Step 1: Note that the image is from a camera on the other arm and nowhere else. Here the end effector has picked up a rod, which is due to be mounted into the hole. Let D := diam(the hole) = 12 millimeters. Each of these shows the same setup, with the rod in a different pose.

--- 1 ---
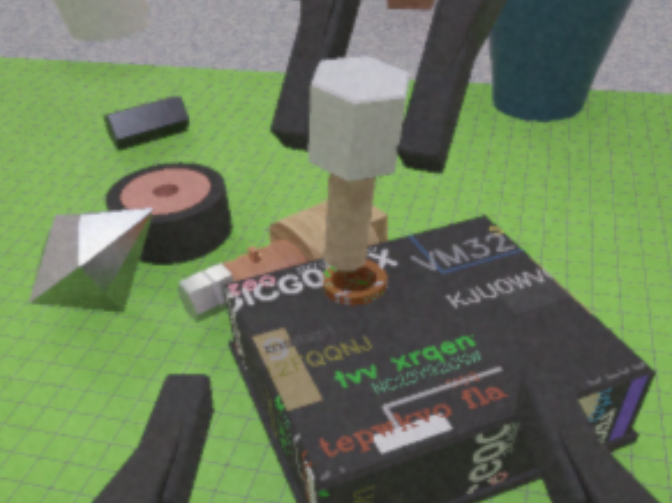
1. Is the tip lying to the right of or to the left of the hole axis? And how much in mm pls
left, 2.4 mm
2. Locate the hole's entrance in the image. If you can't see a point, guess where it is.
x=354, y=277
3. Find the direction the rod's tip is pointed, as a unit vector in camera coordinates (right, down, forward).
[-0.07, 0.66, 0.74]

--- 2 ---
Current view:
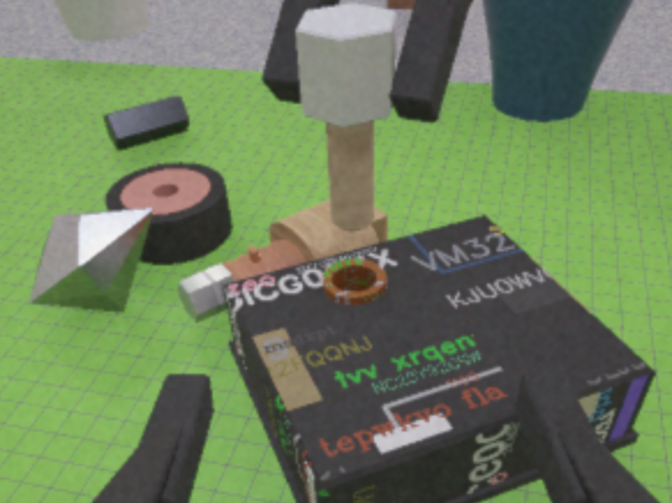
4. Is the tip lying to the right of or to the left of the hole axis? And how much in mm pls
0.0 mm
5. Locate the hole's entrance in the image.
x=354, y=277
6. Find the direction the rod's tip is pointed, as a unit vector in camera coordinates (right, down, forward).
[0.04, 0.70, 0.71]

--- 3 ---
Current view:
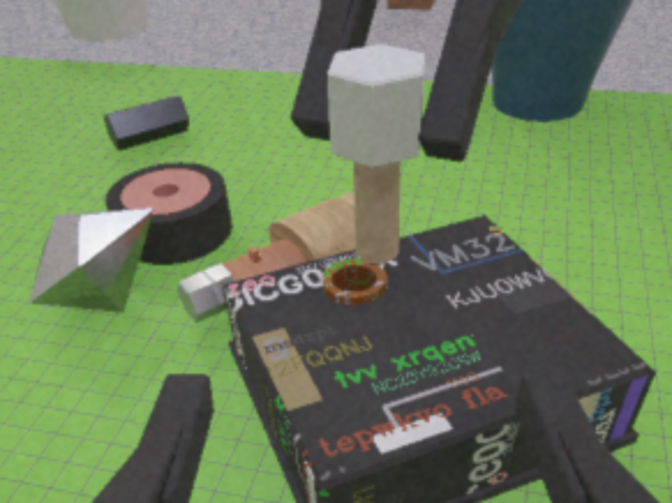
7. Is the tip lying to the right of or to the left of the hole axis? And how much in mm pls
right, 5.9 mm
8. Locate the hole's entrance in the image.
x=354, y=277
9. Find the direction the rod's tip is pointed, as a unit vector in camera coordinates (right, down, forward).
[0.04, 0.70, 0.71]

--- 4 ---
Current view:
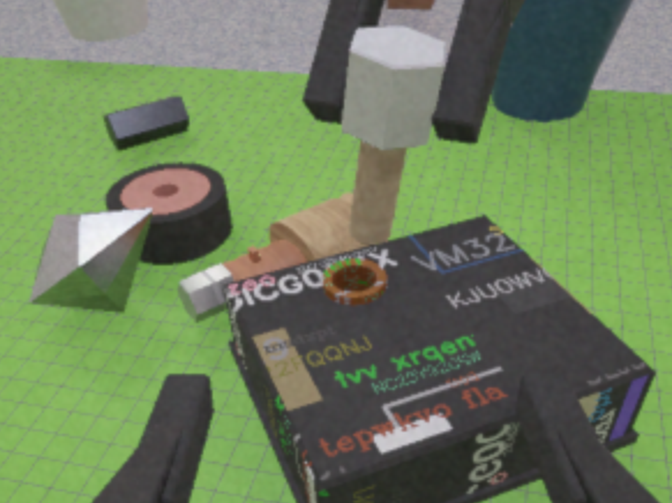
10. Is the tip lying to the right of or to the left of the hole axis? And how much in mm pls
right, 4.0 mm
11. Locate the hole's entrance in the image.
x=354, y=277
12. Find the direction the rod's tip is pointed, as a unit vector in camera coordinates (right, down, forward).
[-0.10, 0.66, 0.74]
